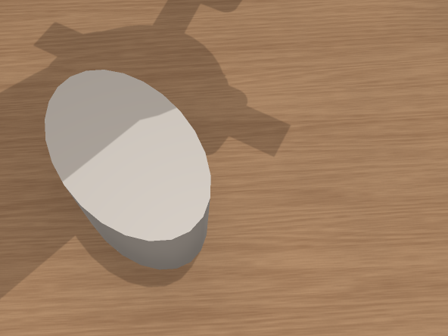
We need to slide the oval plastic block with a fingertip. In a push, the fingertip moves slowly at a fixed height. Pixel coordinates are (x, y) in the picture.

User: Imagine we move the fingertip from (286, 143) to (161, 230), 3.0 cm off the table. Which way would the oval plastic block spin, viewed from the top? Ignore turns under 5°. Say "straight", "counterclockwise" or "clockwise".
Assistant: clockwise
